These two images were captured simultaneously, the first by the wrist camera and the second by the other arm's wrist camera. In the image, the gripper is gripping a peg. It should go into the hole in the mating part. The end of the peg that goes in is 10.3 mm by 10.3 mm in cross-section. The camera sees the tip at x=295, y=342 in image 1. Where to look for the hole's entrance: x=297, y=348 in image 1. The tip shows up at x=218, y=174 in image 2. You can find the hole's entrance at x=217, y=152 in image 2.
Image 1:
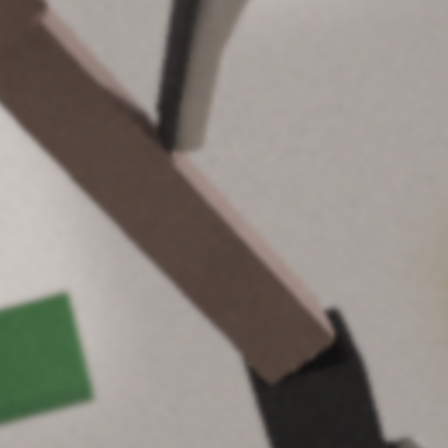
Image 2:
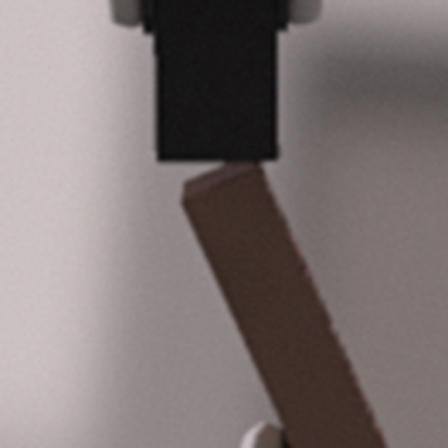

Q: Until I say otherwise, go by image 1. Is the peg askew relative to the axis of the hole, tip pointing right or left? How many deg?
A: Right, 23°
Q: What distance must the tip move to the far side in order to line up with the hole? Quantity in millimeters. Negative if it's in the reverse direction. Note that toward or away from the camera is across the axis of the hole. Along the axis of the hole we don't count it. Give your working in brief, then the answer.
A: Image 1: tip at x=295, y=342, hole at x=297, y=348
Image 2: tip at x=218, y=174, hole at x=217, y=152
Let g be the gap along the axis, d the offset away from image 1's camera, and s the offset to the right in image 1
s ≈ 0.0 mm
In image 1 it looks 0.8 mm out along the axis: 0.81 g + 0.58 d = 0.8
In image 2 it looks 2.7 mm out along the axis: 0.98 g - 0.18 d + 0.01 s = 2.7
Solving: g = 2.4 mm, d = -2.0 mm
Answer: 2.0
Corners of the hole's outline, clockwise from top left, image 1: x=246, y=336, x=329, y=312, x=352, y=361, x=262, y=386
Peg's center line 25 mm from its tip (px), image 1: x=172, y=211
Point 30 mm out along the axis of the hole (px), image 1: x=239, y=149
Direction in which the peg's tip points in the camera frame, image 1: [0.67, 0.69, 0.29]
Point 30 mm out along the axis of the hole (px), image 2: x=220, y=389
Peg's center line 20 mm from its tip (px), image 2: x=284, y=320
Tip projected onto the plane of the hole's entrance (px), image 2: x=218, y=155
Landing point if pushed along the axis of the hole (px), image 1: x=299, y=356
